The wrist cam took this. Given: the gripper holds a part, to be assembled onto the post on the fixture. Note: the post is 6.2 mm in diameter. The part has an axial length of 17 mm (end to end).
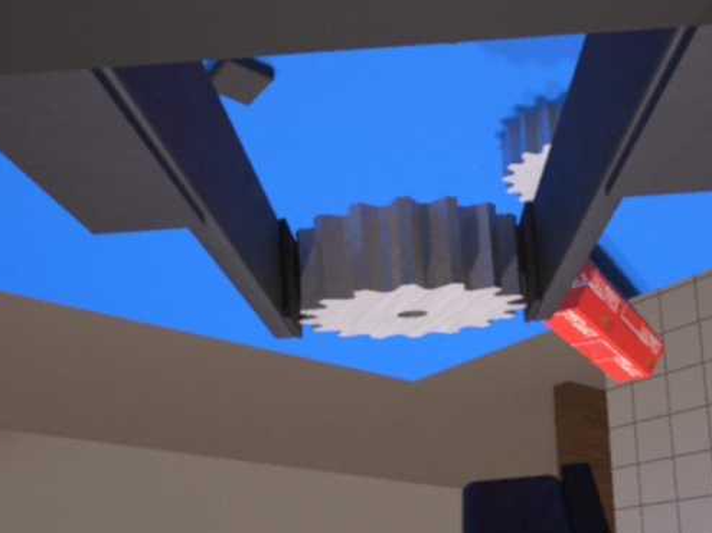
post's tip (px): x=451, y=37
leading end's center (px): x=407, y=236
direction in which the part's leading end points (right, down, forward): [-0.07, -0.99, 0.13]
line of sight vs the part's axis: 72°
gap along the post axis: 27.8 mm
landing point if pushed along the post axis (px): x=406, y=122

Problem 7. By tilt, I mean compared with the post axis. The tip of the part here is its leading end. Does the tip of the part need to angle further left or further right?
Further right

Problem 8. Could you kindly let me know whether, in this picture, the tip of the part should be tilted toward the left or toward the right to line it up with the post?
The tip should be tilted toward the right.

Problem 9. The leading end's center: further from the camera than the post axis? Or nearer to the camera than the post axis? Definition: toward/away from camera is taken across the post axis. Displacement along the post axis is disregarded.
further

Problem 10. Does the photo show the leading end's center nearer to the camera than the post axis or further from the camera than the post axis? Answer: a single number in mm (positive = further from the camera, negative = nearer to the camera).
27.6

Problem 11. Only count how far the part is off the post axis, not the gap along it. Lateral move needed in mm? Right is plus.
9.3 mm

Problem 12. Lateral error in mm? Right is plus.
-9.3 mm

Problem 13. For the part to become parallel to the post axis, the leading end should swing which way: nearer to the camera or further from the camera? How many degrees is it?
further, 8°

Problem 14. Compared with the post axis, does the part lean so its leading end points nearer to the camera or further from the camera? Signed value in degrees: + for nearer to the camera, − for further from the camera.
8
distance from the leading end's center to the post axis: 29.1 mm
